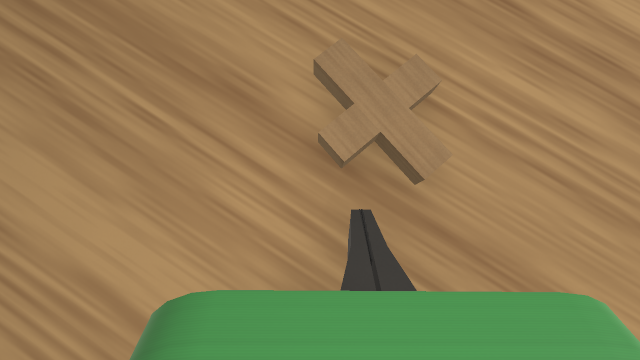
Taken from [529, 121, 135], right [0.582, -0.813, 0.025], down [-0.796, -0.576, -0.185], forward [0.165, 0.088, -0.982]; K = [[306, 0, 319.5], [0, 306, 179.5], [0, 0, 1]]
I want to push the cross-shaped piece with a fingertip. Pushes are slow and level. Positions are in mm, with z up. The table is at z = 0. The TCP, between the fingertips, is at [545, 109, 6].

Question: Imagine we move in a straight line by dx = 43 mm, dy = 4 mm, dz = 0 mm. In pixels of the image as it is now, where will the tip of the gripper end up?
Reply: [406, 138]

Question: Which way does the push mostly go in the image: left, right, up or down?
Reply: up

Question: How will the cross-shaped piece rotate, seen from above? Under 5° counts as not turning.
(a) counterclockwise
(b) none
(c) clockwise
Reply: a
